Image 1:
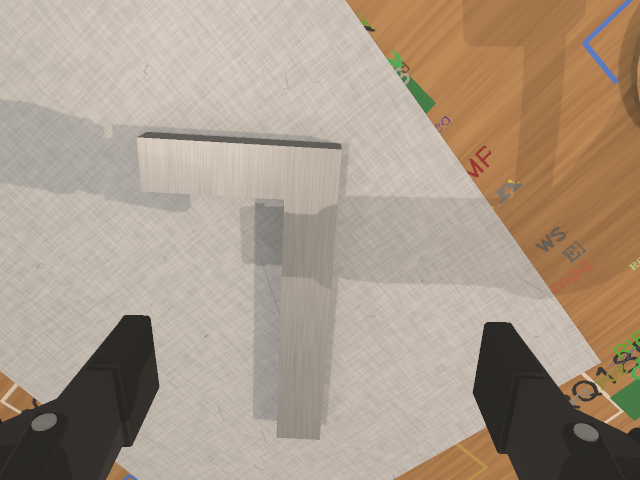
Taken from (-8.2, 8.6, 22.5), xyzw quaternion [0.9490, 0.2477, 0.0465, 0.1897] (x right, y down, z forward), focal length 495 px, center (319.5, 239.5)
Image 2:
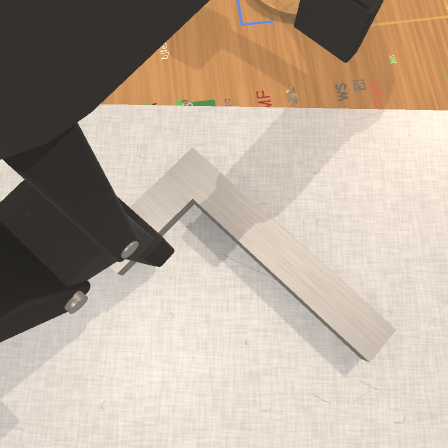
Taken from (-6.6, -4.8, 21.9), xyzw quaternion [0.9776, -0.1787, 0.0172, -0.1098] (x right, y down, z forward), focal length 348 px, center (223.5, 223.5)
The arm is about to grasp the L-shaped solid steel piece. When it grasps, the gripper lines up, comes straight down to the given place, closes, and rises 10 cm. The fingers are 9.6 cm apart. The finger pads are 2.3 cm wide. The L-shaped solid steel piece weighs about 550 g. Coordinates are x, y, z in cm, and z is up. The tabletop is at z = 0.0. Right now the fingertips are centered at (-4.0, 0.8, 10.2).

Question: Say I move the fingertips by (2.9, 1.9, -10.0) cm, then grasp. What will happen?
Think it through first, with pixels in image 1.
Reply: Open fingertips: (291, 225) and (491, 229)
Their height above the table: 0.2 cm
Way in: a finger hits the L-shaped solid steel piece at (283, 207).
Answer: A finger hits the L-shaped solid steel piece on the way in.
